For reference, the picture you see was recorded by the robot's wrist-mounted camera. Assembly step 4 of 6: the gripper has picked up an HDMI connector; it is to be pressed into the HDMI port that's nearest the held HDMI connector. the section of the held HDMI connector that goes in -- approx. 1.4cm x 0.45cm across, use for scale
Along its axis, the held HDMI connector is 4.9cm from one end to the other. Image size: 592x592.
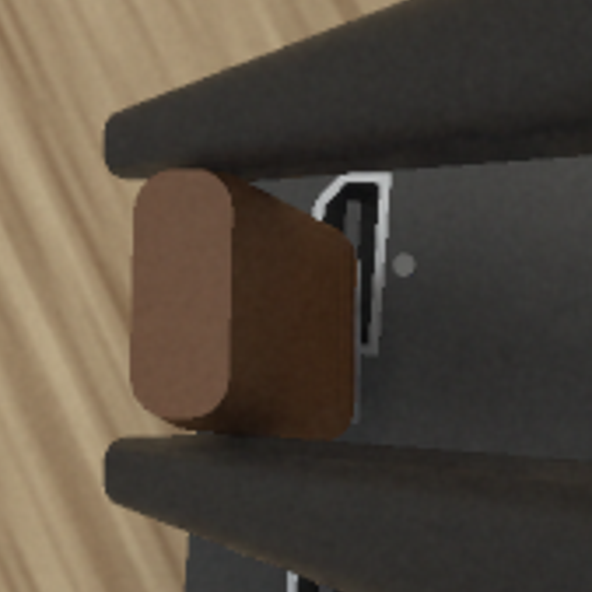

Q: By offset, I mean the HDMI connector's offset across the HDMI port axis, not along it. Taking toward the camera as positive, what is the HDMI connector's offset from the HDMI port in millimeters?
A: 2.5 mm
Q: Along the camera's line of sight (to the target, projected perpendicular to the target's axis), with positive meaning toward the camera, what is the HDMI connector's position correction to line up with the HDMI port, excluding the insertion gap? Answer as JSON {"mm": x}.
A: {"mm": -2.5}
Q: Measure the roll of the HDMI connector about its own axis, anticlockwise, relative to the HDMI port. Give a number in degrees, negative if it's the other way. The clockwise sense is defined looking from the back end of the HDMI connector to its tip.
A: 3
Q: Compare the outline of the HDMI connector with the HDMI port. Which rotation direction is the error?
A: Counterclockwise
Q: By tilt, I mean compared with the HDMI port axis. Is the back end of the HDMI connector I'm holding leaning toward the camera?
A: Yes.
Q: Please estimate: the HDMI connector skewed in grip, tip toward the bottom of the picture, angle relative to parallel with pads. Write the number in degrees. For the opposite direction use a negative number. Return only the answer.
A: 5
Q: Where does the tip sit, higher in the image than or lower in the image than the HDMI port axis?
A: Lower
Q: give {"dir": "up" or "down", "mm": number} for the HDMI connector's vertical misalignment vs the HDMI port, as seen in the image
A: {"dir": "down", "mm": 7.1}
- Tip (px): [335, 341]
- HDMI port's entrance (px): [347, 262]
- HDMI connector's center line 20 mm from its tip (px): [281, 324]
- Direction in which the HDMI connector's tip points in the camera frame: [0.30, 0.08, 0.95]
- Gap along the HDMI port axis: 5.6 mm
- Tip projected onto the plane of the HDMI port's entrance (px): [353, 345]
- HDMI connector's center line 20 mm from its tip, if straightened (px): [265, 327]
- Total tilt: 4 deg
